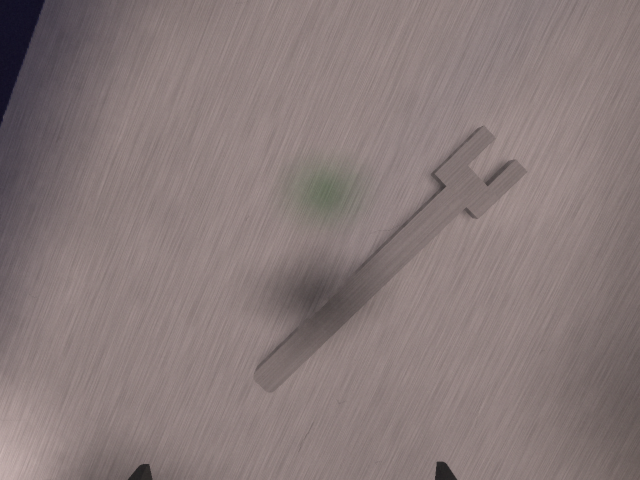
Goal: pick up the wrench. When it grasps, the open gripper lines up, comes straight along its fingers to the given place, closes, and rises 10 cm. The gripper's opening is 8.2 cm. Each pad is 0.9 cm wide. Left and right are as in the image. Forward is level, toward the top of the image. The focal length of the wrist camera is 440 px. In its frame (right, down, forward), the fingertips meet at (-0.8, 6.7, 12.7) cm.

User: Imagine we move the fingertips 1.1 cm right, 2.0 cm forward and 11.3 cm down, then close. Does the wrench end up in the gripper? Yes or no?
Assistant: No

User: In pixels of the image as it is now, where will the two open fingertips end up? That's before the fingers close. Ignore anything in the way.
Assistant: (252, 306) and (404, 304)

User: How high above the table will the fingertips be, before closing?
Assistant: 0.8 cm

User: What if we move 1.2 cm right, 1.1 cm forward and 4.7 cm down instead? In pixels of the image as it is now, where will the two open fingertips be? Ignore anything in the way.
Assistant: (227, 372) and (437, 370)

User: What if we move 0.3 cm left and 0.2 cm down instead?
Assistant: (144, 468) and (424, 466)

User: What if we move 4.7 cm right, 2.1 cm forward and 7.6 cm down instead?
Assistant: (318, 324) and (499, 322)

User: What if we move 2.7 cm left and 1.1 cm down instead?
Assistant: (80, 450) and (341, 448)
